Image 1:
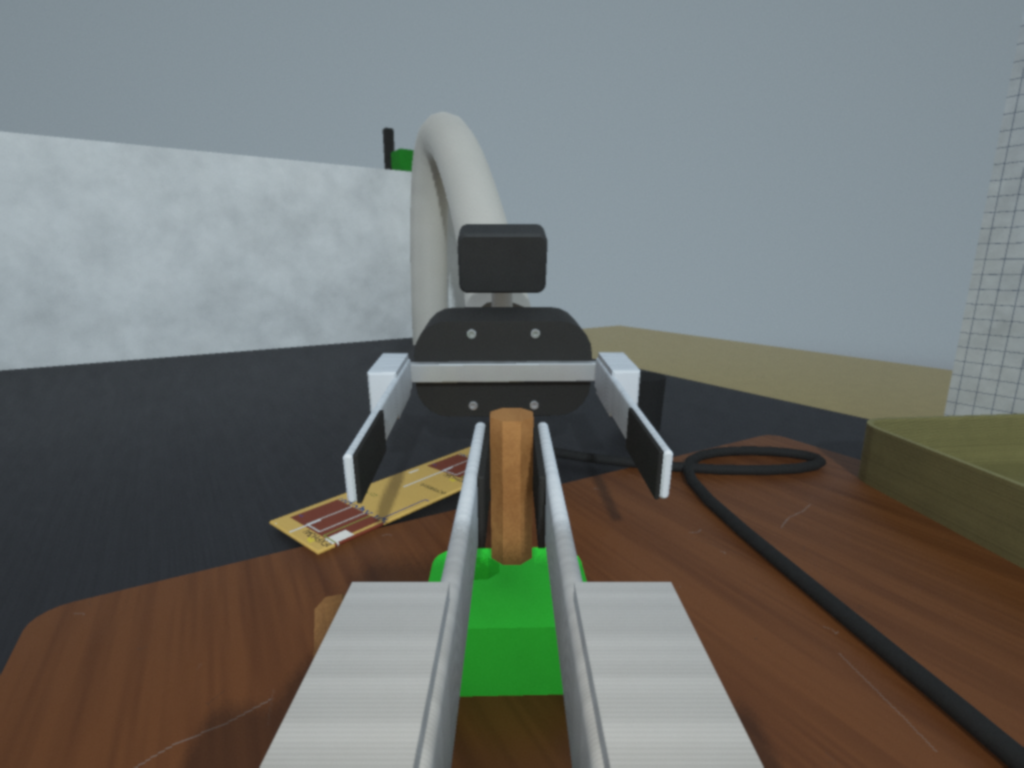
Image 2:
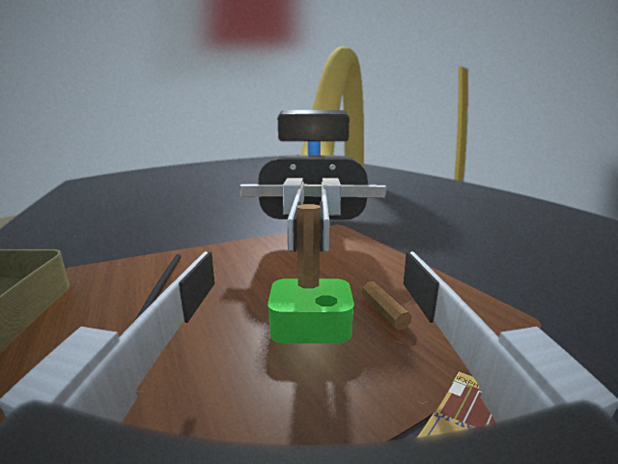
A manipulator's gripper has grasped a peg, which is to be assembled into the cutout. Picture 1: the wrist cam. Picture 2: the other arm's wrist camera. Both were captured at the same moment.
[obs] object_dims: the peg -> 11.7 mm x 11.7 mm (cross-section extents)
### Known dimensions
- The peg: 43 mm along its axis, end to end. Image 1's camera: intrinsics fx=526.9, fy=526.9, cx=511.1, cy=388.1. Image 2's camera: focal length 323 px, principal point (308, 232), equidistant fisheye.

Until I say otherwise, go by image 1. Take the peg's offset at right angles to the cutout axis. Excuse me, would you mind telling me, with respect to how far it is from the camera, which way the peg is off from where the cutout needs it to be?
Too near the camera
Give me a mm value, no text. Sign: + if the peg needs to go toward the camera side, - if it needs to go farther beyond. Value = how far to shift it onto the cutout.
-5.1
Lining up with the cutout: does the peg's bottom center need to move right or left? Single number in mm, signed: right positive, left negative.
-9.7
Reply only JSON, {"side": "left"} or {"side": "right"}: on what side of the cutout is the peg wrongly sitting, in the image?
{"side": "right"}
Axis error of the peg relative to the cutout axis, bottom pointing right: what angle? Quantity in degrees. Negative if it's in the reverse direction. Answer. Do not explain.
0
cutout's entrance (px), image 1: (479, 568)
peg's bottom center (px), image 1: (511, 553)
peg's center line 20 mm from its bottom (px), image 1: (511, 491)
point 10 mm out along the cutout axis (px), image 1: (479, 538)
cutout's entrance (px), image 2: (326, 300)
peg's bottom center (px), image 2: (308, 283)
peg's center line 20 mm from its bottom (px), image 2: (308, 249)
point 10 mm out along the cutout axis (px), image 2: (326, 284)
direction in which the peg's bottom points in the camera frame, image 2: [0.00, 0.96, 0.27]
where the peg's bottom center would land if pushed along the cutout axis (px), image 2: (308, 296)
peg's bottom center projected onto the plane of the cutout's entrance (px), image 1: (511, 577)
